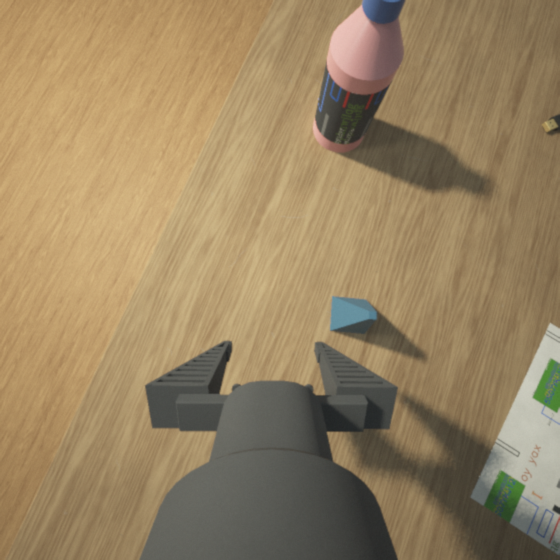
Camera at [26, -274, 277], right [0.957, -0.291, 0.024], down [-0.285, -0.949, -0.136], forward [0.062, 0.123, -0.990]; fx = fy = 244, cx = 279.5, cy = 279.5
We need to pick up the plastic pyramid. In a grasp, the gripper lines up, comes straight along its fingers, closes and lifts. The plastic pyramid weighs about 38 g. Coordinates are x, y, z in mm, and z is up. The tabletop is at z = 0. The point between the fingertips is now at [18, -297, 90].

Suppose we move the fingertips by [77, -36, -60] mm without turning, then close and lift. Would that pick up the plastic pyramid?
No

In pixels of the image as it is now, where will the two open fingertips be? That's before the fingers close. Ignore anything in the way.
[327, 349] and [388, 350]

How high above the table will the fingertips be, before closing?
30 mm

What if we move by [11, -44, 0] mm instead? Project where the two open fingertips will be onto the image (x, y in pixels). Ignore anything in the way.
[263, 400] and [347, 400]

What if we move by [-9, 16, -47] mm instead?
[226, 324] and [291, 325]

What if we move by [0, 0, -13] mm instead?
[235, 343] and [311, 344]

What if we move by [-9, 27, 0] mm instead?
[211, 314] and [291, 315]

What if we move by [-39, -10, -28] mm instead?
[196, 366] and [269, 367]

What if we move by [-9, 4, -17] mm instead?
[224, 341] and [299, 342]

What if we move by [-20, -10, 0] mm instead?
[209, 366] and [292, 367]

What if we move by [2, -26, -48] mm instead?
[251, 365] and [317, 366]
